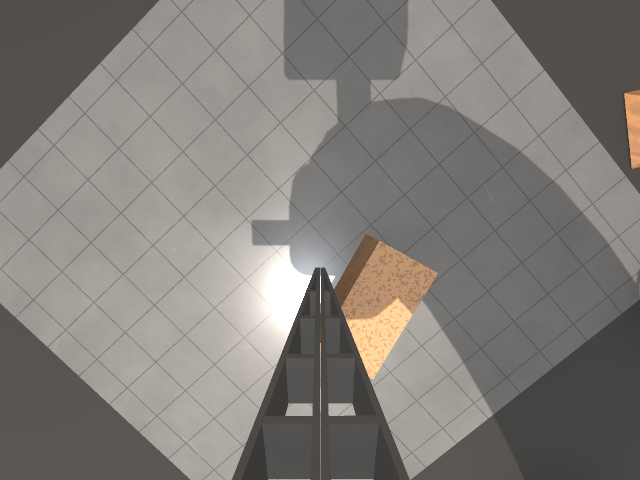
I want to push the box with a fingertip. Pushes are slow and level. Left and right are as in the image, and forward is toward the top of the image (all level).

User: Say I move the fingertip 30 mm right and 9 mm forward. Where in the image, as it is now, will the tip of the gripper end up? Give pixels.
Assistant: (370, 264)

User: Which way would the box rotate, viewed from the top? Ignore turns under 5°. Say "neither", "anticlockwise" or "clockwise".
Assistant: clockwise
